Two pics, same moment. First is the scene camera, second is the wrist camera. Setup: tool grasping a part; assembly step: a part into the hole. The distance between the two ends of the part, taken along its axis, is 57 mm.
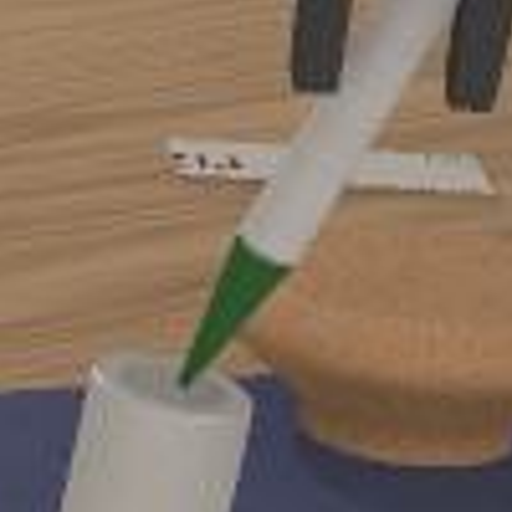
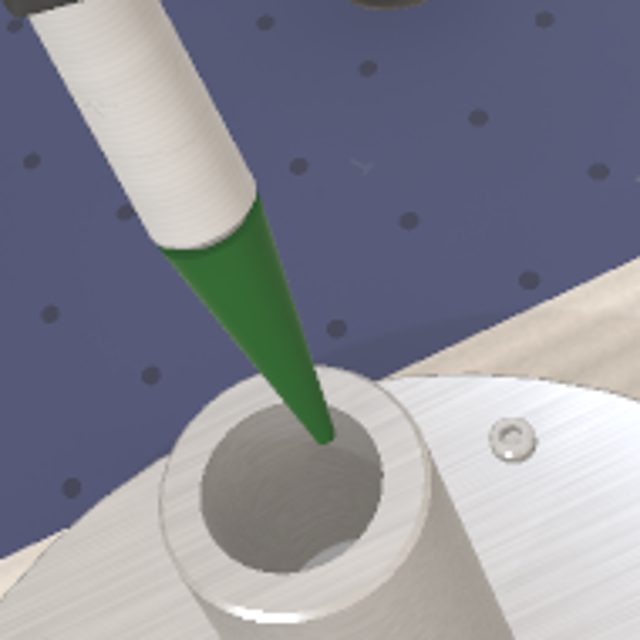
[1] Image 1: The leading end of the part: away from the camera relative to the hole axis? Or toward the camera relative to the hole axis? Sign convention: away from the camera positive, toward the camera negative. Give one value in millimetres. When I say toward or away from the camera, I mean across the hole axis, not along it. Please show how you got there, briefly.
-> Image 1: tip at (182, 385), hole at (173, 384)
Image 2: tip at (325, 436), hole at (290, 484)
Let g be the gap along the axis, d the offset away from image 1's camera, and s the offset to the right in image 1
s ≈ 0.9 mm
In image 1 it looks 0.2 mm out along the axis: 0.94 g + 0.34 d = 0.2
In image 2 it looks 3.5 mm across the axis (right is positive): -1.0 d + 0.03 s = 3.5
Solving: g = 1.5 mm, d = -3.5 mm
So: -3.5
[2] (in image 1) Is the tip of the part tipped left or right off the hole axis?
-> Left
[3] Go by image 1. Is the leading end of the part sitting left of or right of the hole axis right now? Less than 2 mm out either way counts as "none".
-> none
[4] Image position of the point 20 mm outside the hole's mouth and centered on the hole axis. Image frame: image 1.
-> (210, 220)
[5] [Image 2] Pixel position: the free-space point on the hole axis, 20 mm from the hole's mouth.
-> (193, 306)
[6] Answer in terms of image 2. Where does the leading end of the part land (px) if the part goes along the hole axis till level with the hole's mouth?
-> (331, 448)
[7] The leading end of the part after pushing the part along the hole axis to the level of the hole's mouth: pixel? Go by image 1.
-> (179, 396)
